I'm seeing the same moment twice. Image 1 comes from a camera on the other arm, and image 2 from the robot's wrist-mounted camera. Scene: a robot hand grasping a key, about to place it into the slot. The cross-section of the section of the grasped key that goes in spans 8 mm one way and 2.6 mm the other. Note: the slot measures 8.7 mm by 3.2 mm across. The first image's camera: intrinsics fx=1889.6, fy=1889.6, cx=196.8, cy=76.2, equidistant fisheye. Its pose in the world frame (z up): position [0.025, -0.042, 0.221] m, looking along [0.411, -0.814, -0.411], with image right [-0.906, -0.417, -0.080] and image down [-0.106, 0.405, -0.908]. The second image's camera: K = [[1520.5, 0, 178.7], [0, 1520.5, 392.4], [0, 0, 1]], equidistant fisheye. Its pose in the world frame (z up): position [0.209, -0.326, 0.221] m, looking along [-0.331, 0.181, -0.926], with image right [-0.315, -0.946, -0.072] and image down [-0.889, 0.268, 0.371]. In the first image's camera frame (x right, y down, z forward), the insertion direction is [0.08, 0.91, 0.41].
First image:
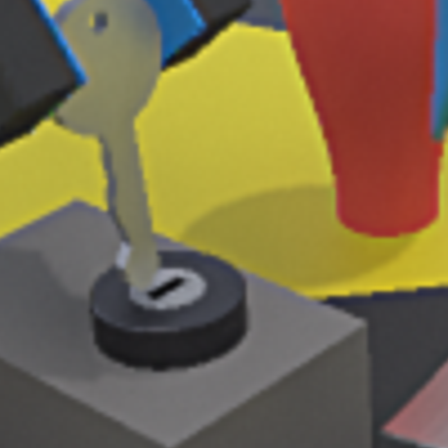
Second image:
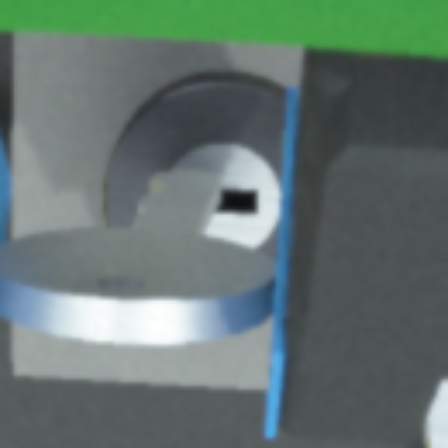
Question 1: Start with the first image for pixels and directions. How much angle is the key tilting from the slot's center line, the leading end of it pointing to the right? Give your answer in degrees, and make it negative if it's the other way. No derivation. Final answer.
4
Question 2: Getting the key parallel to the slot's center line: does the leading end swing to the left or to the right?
Left
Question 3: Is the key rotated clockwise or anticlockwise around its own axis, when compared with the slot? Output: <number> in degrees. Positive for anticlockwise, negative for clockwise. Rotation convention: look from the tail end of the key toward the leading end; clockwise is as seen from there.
-1
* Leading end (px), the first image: (141,286)
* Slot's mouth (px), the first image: (167,288)
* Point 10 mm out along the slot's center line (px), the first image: (162,241)
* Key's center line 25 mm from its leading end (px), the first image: (119,166)
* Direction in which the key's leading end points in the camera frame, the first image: [0.14, 0.90, 0.41]
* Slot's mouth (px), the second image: (222,200)
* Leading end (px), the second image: (190,180)
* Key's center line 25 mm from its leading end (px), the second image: (162,228)
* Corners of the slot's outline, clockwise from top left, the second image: (186,185), (258,189), (257,215), (185,211)
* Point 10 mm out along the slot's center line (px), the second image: (218,222)
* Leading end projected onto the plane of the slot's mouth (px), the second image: (190,178)
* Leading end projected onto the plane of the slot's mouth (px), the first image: (142,292)
